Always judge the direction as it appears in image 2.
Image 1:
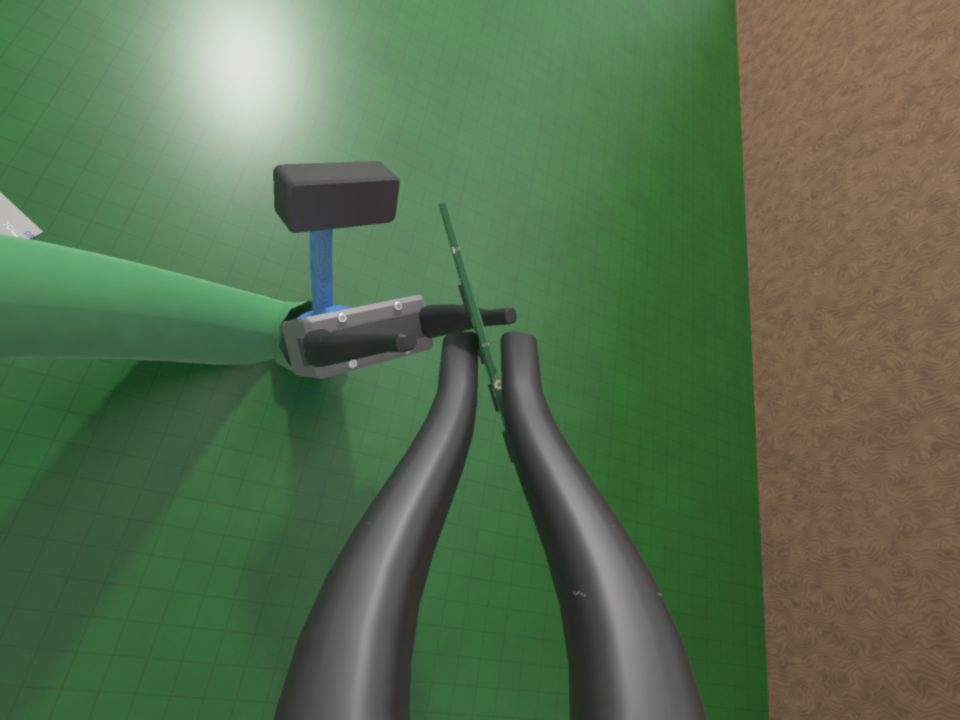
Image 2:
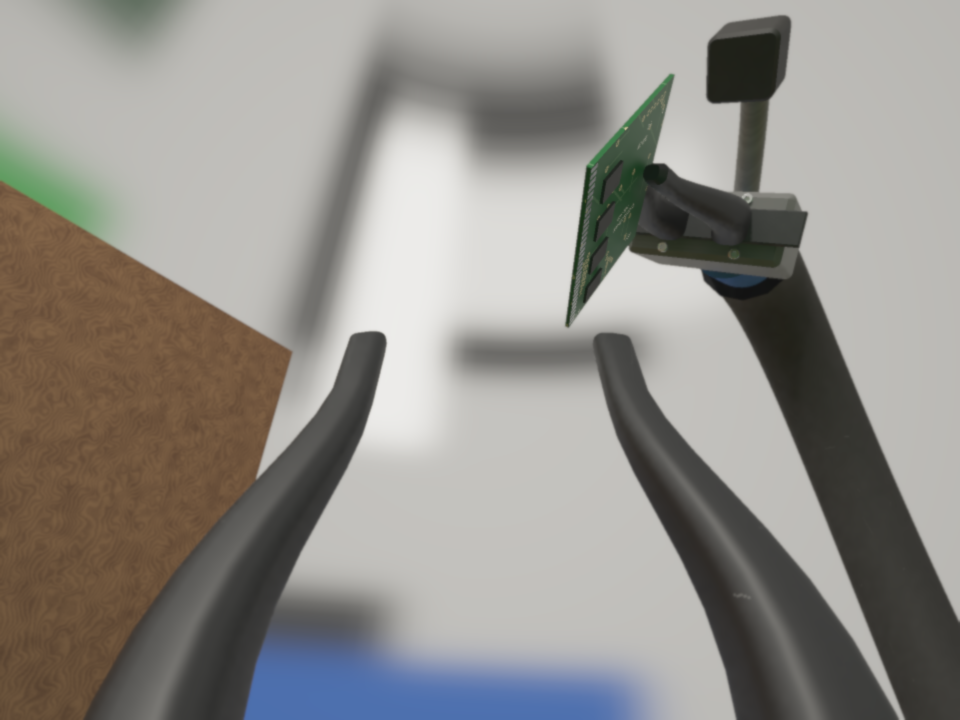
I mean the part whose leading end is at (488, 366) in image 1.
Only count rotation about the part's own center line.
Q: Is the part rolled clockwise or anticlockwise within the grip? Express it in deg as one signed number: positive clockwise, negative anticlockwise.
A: 17.2
